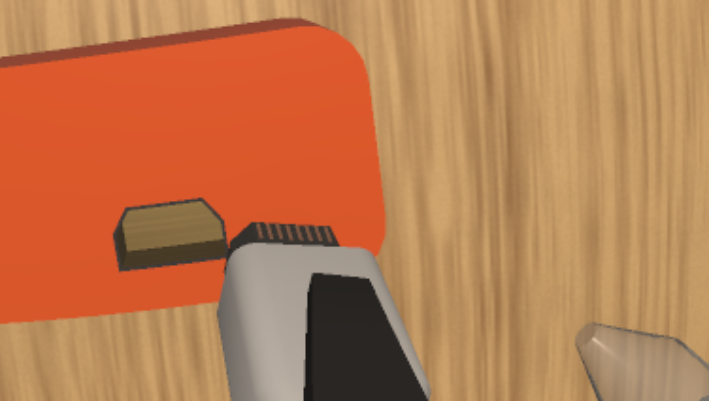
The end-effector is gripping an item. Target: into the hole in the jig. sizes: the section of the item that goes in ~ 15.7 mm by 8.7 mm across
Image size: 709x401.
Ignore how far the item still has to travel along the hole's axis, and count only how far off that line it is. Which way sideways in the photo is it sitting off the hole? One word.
right
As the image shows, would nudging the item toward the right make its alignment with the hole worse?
Yes
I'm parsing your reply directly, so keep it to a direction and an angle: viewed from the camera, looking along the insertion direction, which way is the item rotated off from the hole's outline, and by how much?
clockwise 16.3°
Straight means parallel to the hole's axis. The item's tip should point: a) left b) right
b
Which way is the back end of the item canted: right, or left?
It's canted right.
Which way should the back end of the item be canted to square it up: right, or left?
It should be canted left.
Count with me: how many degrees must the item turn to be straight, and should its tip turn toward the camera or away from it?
19.2 degrees, away from the camera.
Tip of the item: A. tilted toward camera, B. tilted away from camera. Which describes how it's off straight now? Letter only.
A
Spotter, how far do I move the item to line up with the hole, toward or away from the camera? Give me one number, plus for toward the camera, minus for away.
-0.9 mm
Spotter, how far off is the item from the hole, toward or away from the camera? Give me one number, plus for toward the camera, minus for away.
+0.9 mm
